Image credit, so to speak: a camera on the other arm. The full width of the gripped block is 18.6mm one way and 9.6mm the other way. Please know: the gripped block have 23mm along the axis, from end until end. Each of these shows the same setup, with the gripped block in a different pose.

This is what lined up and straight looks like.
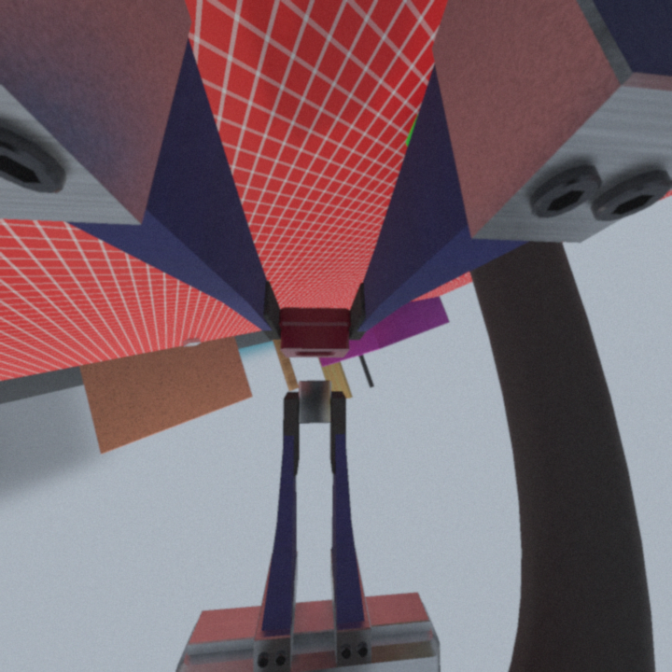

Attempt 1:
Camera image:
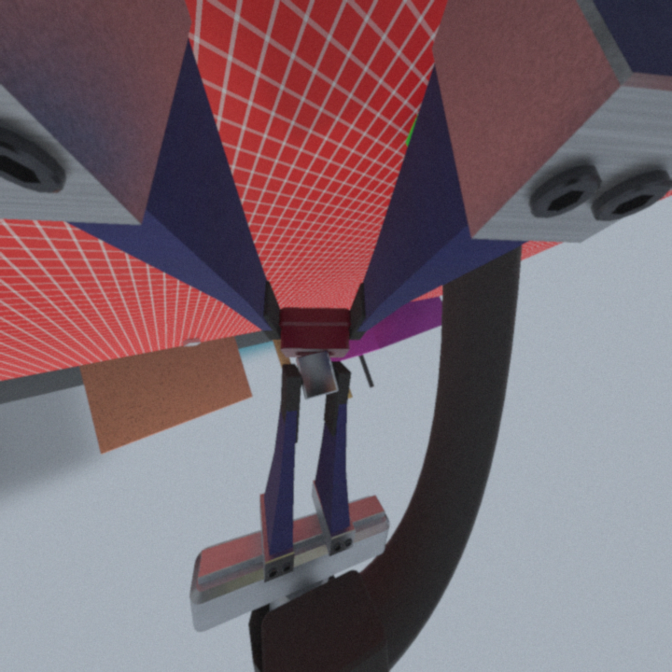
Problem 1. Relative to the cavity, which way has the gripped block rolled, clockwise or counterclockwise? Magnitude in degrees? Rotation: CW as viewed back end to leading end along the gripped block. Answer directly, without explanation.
Clockwise, 1 deg
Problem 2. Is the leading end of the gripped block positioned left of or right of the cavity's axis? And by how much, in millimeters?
Left, 2.0 mm
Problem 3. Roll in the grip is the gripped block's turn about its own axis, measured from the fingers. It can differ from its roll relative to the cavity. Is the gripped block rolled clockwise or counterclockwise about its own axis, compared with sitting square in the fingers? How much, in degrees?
Counterclockwise, 15 deg
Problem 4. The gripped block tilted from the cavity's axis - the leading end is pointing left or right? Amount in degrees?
Left, 14 deg
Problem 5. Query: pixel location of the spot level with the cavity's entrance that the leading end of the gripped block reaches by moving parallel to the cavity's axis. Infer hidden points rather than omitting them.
(311, 351)
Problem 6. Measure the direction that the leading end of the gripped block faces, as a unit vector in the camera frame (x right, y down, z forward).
[-0.26, -0.94, 0.23]

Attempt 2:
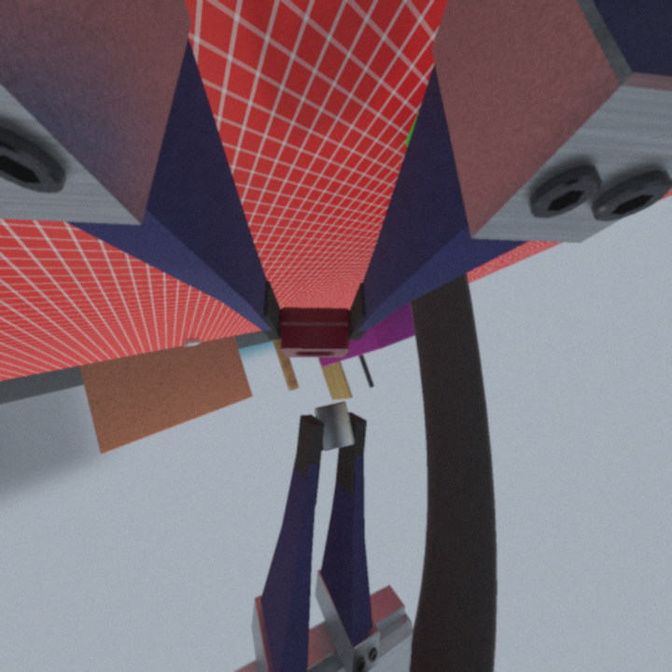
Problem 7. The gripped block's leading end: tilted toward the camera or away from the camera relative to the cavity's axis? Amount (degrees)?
Toward, 1 deg
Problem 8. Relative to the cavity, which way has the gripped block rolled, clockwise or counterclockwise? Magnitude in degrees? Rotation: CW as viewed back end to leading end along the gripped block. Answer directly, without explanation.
Counterclockwise, 1 deg
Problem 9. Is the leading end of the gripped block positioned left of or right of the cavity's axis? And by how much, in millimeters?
Right, 8.6 mm
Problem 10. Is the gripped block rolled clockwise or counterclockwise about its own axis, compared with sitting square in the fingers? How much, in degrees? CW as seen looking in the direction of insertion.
Counterclockwise, 27 deg
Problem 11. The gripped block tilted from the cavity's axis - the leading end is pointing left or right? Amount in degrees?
Left, 11 deg
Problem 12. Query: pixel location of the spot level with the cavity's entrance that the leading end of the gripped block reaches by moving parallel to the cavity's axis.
(329, 354)
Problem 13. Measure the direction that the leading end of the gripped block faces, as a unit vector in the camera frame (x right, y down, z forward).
[-0.21, -0.95, 0.23]

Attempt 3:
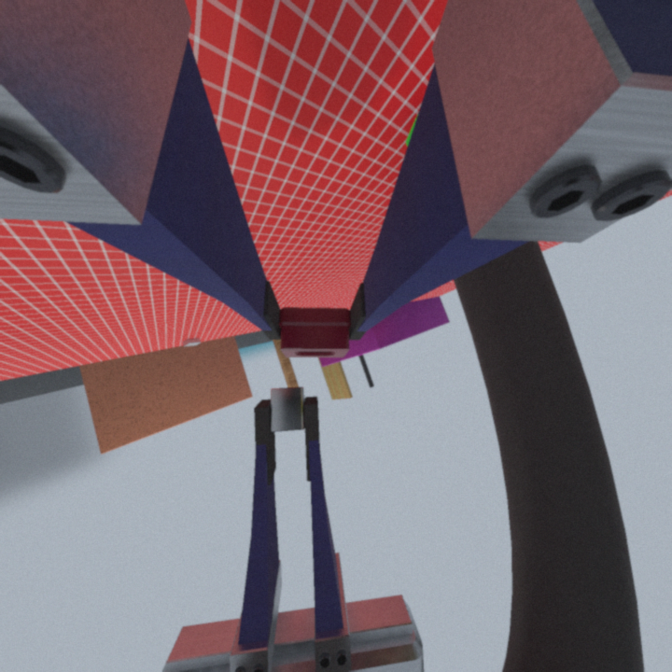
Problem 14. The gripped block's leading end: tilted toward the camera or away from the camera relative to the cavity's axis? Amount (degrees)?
Away, 1 deg
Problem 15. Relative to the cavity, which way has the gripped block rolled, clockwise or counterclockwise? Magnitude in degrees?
Counterclockwise, 1 deg
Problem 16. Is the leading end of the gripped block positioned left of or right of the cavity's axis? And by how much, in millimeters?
Left, 15.7 mm
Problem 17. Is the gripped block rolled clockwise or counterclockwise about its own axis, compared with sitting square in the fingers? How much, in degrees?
Counterclockwise, 1 deg
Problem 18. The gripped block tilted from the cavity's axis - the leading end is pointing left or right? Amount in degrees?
Left, 3 deg
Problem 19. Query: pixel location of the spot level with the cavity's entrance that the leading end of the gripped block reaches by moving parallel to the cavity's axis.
(289, 354)
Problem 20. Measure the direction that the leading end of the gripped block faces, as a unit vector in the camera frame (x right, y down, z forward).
[-0.06, -0.97, 0.25]

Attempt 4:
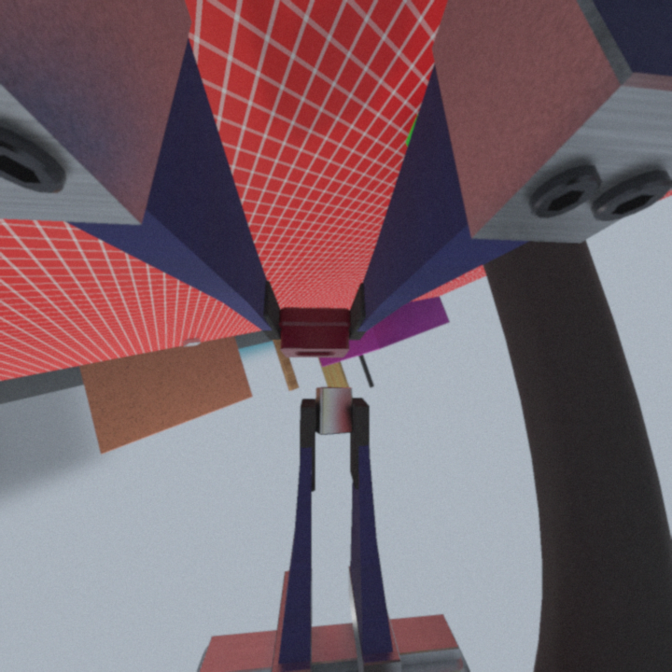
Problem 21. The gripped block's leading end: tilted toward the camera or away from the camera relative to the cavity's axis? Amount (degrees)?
0 deg
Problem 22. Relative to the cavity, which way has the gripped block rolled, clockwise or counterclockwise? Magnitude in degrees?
Clockwise, 19 deg
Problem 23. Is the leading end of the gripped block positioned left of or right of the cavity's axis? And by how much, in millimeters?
Right, 10.7 mm
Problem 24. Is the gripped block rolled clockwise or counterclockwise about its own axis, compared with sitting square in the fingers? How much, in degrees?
Clockwise, 19 deg
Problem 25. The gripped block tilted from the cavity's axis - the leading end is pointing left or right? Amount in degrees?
0 deg
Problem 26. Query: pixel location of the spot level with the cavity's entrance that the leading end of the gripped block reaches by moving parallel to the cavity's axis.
(333, 350)
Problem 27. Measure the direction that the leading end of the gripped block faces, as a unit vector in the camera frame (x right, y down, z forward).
[-0.01, -0.97, 0.25]

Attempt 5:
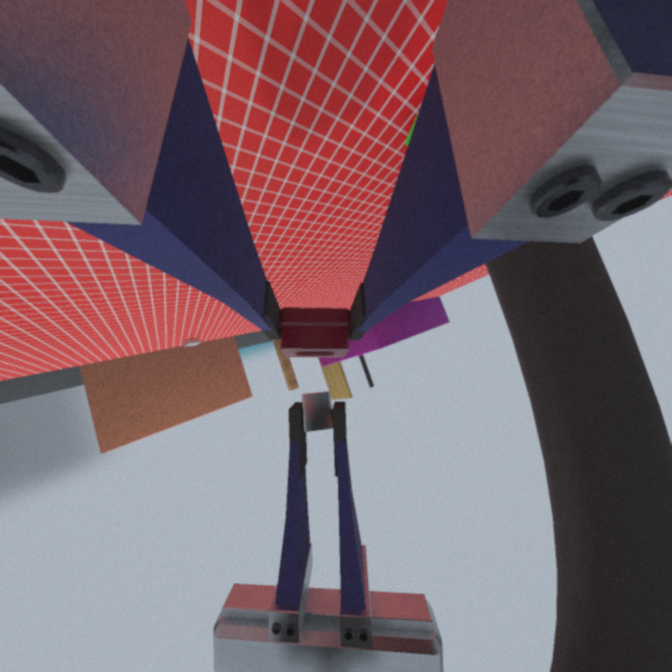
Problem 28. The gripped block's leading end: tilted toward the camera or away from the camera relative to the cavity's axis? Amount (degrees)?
Away, 5 deg
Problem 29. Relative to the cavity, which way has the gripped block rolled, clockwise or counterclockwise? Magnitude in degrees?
Counterclockwise, 1 deg
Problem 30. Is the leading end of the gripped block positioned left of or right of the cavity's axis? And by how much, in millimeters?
Right, 0.7 mm
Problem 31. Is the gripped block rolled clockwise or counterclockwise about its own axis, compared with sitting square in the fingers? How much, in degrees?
Clockwise, 8 deg
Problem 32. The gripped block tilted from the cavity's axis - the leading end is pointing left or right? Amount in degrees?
Left, 5 deg
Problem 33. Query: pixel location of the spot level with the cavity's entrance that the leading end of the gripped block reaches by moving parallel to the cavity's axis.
(316, 358)
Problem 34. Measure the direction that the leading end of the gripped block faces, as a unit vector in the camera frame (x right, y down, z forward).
[-0.11, -0.94, 0.32]

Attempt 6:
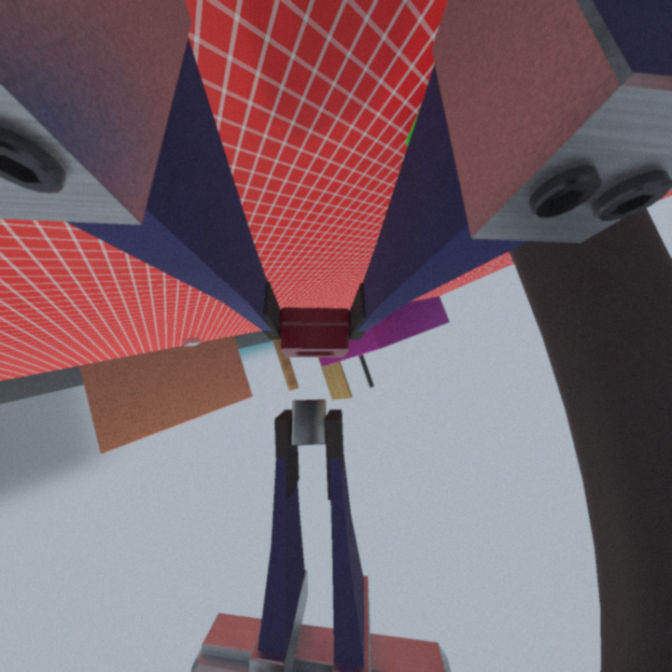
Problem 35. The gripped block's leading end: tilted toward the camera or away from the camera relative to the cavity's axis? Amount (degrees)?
0 deg
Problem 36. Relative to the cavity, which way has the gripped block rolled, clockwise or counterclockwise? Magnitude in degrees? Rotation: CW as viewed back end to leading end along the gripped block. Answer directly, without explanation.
Clockwise, 1 deg
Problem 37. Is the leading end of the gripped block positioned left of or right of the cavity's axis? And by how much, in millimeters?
Left, 3.2 mm
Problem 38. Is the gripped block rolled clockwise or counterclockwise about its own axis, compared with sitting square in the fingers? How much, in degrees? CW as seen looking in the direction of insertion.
Clockwise, 13 deg
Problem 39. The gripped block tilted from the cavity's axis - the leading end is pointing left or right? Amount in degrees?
Left, 1 deg
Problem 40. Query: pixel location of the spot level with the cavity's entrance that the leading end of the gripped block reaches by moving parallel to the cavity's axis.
(309, 353)
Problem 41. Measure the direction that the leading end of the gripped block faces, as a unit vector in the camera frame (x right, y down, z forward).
[-0.02, -0.97, 0.25]

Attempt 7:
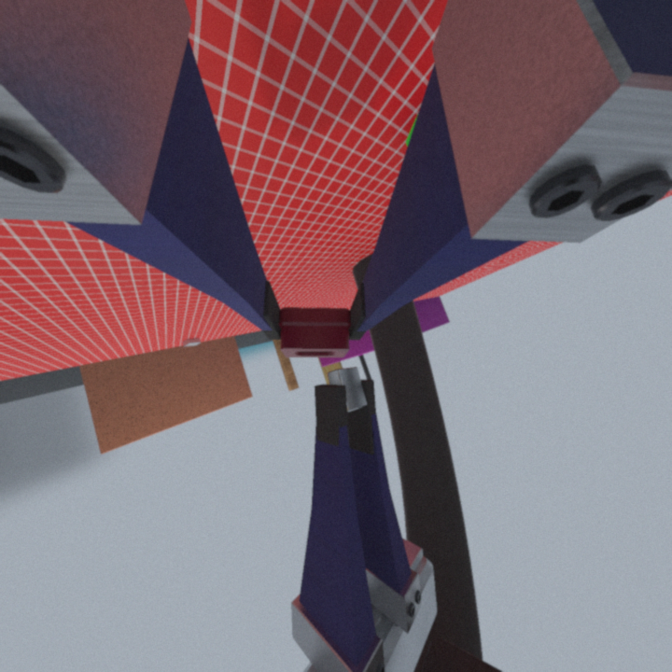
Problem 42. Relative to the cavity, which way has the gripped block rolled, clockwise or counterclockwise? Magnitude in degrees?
Clockwise, 41 deg
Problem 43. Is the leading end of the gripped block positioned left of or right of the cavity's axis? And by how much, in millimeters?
Right, 16.2 mm
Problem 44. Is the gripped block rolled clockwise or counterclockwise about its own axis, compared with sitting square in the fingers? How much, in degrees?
0 deg
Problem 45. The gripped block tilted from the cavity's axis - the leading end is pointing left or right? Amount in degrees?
Left, 12 deg
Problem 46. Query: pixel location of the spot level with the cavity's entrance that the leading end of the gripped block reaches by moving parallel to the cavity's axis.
(342, 352)
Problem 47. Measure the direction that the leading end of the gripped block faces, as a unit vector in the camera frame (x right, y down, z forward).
[-0.22, -0.94, 0.24]
